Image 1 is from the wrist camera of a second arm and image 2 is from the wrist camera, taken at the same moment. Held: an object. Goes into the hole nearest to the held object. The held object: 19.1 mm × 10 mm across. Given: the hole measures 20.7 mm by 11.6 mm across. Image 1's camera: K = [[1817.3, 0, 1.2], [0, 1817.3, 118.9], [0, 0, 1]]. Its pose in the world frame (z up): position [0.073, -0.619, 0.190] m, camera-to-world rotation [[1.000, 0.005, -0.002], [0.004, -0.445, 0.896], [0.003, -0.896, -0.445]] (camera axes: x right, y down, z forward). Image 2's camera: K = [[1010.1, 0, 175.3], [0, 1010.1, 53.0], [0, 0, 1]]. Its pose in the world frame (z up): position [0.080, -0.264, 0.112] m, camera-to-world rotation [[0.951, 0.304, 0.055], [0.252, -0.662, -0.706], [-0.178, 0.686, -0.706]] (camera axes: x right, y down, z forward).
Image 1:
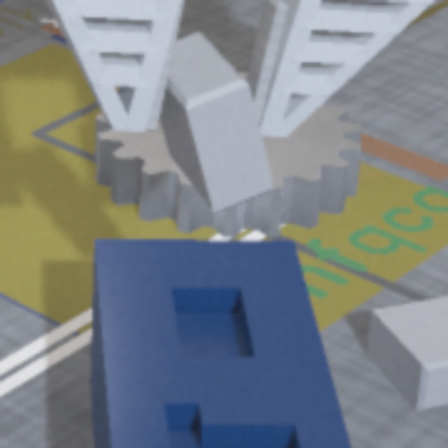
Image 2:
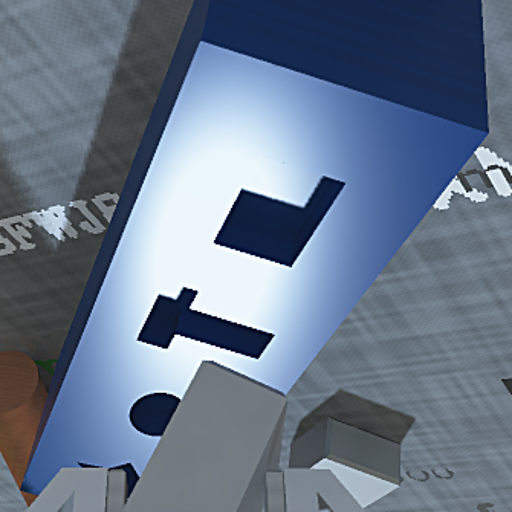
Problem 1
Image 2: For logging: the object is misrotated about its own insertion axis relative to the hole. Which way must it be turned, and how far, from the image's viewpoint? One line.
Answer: clockwise 16 degrees
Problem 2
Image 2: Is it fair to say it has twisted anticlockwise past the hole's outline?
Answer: Yes
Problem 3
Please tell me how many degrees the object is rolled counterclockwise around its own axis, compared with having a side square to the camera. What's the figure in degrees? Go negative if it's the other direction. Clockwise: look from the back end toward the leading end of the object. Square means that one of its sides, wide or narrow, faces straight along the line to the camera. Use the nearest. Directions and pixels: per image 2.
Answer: +10
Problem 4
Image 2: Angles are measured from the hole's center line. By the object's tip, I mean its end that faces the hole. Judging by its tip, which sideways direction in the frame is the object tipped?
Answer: Right
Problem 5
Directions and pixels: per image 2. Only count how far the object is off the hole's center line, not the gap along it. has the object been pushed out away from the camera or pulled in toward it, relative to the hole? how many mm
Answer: pushed out away from the camera, 1.4 mm
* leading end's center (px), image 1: [221, 175]
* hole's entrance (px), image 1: [211, 320]
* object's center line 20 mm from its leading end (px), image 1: [193, 67]
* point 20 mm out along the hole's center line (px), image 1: [218, 213]
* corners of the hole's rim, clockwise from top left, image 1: [170, 287], [240, 287], [255, 357], [181, 356]
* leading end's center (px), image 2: [244, 413]
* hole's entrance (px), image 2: [275, 214]
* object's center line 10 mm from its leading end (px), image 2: [206, 493]
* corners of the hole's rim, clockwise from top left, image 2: [258, 155], [346, 183], [291, 267], [212, 243]
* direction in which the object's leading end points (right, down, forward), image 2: [0.45, -0.63, 0.63]
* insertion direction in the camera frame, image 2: [0.18, -0.69, 0.71]
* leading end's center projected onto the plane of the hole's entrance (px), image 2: [271, 220]
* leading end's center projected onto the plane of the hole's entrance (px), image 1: [212, 325]
